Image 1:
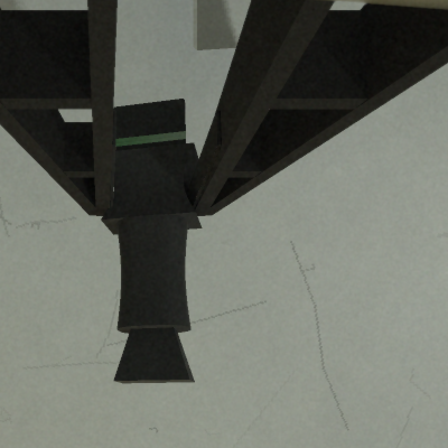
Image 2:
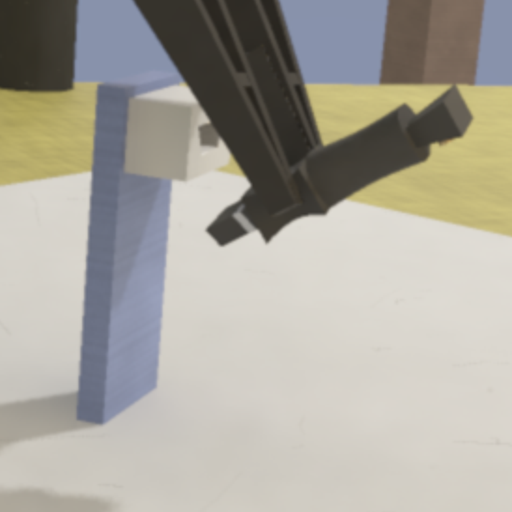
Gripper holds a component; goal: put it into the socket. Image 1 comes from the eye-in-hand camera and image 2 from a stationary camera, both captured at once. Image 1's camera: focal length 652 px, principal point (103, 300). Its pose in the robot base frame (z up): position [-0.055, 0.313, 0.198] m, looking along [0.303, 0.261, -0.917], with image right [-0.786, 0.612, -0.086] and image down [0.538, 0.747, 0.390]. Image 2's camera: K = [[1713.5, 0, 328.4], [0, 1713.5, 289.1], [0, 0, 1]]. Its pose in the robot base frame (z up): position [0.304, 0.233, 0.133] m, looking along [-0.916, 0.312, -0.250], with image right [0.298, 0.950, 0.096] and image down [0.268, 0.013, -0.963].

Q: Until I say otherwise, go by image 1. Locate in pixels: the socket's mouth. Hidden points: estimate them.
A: (271, 43)
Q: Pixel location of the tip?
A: (150, 108)
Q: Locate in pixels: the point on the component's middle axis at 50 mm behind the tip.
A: (154, 338)
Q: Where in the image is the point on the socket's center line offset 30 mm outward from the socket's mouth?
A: (266, 203)
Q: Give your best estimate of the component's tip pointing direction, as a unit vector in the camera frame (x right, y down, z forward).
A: [0.00, -0.98, 0.19]
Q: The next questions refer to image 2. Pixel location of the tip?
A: (220, 229)
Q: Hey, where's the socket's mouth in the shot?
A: (211, 136)
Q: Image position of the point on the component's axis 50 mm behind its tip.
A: (422, 128)
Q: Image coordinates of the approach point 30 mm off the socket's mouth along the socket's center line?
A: (337, 155)
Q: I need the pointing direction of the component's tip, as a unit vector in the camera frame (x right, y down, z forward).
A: [-0.84, 0.40, 0.36]
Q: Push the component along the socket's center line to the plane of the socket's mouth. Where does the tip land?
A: (168, 221)
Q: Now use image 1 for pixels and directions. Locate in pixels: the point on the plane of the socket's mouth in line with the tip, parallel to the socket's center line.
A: (148, 48)
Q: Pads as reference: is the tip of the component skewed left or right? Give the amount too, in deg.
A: 0°
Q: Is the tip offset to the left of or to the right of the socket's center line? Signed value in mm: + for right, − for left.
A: -24
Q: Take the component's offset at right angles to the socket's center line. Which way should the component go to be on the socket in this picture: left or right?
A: right
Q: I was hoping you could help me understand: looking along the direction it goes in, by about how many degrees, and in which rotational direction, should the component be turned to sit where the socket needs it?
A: 9° clockwise
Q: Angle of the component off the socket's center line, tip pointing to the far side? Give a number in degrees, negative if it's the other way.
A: +34
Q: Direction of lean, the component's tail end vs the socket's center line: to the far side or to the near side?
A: Near side
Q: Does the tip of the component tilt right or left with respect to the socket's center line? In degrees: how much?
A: Left, 1°
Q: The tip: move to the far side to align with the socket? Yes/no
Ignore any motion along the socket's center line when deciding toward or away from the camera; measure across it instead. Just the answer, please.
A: No
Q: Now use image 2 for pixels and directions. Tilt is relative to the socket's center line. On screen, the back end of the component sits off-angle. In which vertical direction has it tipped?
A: Up
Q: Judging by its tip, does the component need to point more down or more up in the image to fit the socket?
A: up
